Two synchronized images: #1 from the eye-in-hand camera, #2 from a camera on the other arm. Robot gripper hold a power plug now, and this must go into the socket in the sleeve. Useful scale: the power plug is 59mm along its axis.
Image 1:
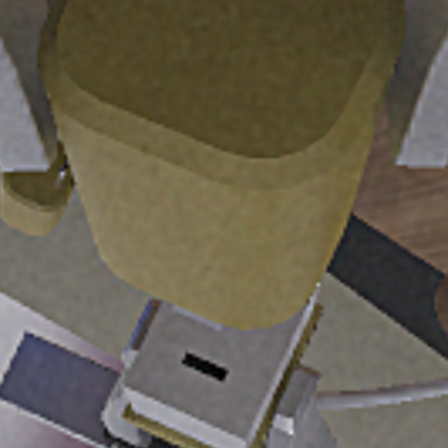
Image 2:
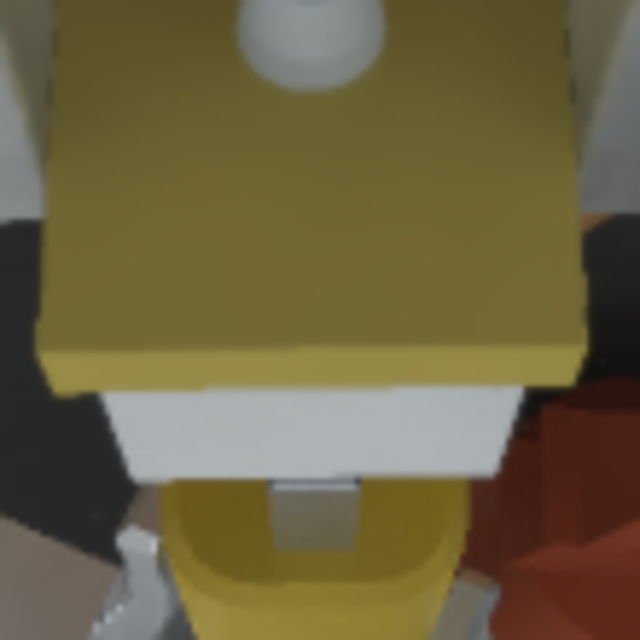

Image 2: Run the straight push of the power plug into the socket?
Yes. It's lined up and straight, so slide it straight in.
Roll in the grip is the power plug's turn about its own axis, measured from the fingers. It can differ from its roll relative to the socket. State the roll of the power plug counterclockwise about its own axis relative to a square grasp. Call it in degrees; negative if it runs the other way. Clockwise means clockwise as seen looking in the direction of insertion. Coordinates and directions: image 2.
-26
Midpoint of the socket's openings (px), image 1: (223, 328)
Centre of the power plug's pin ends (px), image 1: (222, 270)
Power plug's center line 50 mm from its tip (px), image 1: (222, 73)
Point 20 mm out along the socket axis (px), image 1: (222, 287)
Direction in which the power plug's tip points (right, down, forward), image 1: [-0.10, 0.17, 0.98]
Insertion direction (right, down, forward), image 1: [-0.10, 0.17, 0.98]
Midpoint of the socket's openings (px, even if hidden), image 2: (311, 243)
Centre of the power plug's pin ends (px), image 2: (313, 391)
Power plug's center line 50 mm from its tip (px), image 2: (313, 555)
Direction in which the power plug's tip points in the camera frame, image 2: [0.08, -0.18, -0.98]
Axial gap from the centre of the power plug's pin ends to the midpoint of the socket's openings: 26.7 mm
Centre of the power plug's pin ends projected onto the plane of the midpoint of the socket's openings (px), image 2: (311, 243)
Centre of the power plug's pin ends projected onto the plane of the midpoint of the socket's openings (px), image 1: (223, 328)
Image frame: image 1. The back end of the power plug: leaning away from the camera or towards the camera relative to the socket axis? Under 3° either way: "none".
none
